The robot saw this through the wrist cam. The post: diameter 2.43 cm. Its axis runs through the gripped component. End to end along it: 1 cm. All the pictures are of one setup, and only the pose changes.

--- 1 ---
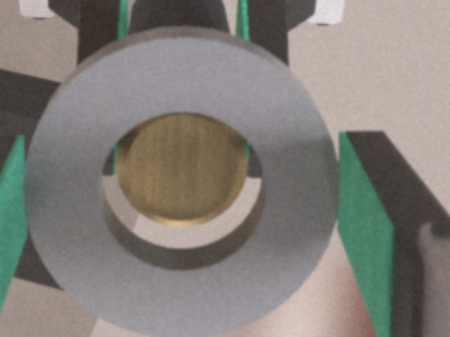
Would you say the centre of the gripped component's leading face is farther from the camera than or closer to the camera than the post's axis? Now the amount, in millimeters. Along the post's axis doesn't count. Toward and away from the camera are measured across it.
0.0 mm

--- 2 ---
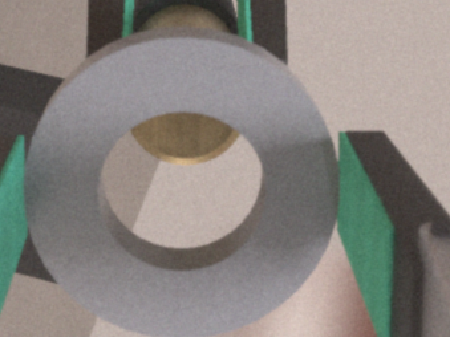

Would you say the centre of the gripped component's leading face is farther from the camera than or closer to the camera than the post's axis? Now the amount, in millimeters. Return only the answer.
6.6 mm farther

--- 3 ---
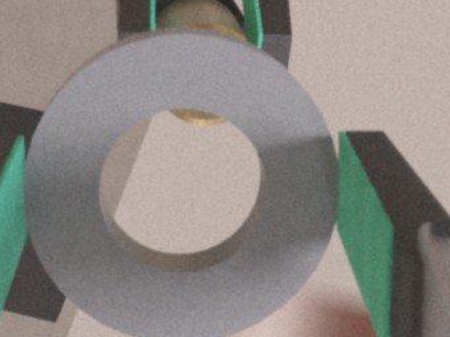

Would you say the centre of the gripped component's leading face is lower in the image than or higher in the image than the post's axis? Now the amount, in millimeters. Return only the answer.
5.8 mm lower

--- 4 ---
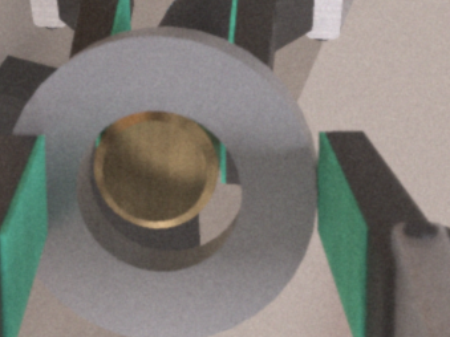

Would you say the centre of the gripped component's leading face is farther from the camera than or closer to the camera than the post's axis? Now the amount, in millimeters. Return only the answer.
5.1 mm closer

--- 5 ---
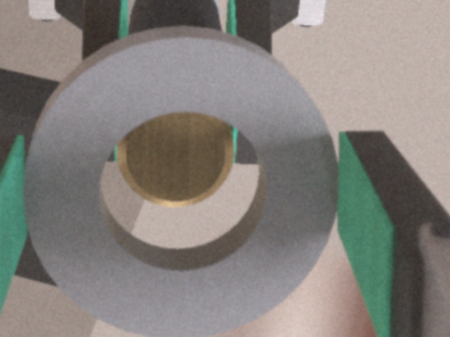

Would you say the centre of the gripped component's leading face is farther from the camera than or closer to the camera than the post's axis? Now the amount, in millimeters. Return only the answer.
5.2 mm closer

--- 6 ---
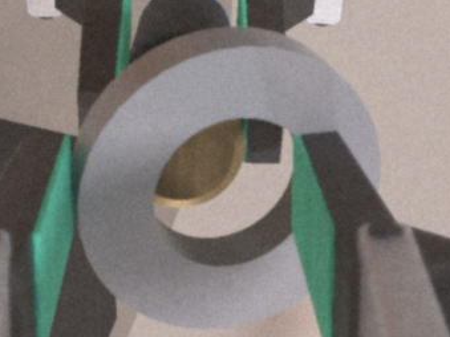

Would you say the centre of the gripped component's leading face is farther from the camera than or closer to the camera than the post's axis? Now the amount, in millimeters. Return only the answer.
1.4 mm farther

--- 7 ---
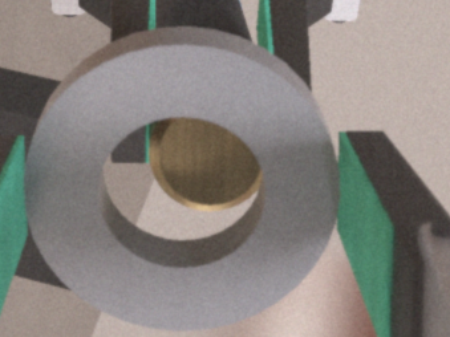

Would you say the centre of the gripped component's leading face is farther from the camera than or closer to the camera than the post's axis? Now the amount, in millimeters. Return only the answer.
3.1 mm closer

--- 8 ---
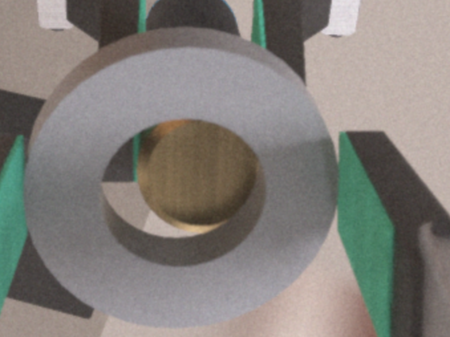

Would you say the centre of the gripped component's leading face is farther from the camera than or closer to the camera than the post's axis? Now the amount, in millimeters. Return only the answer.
3.4 mm closer
